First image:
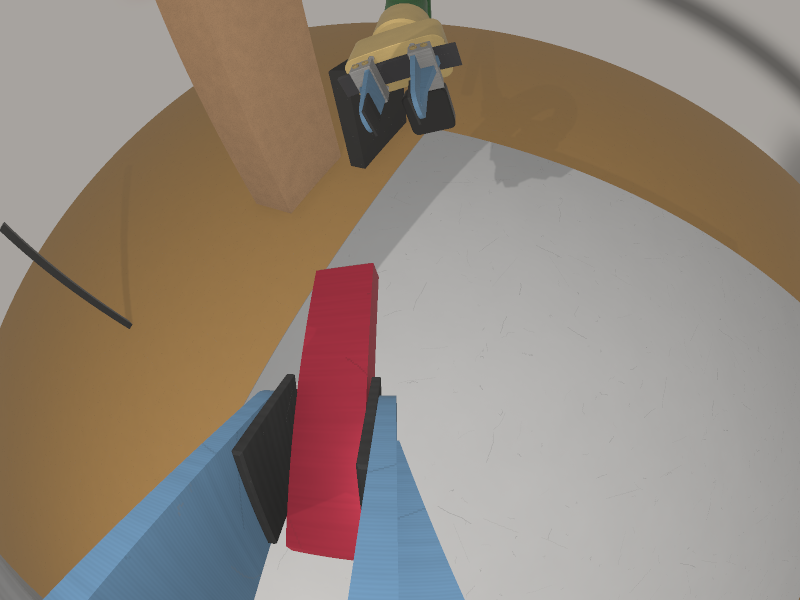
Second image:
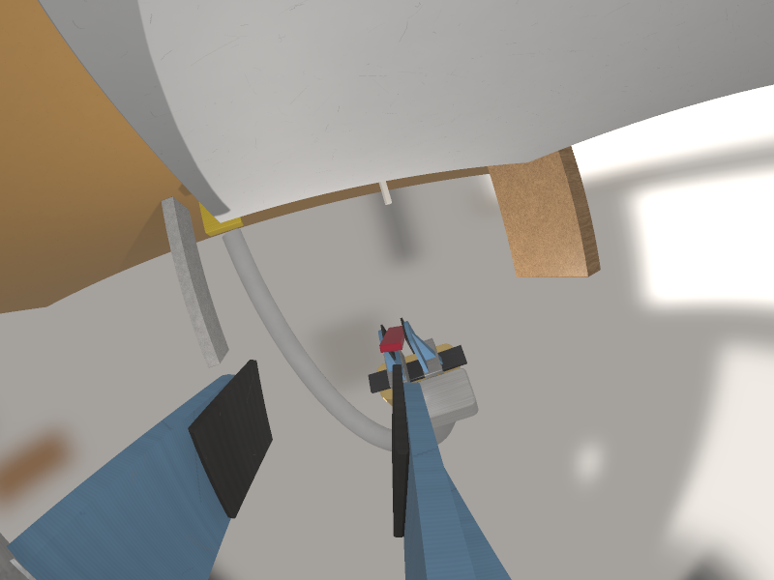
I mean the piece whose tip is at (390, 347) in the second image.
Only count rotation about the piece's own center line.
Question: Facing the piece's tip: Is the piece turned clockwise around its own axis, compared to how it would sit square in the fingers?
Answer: Yes
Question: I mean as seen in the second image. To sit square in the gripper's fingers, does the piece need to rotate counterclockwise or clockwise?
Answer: Counterclockwise
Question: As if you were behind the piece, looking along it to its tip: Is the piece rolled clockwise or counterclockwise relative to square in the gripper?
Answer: Counterclockwise
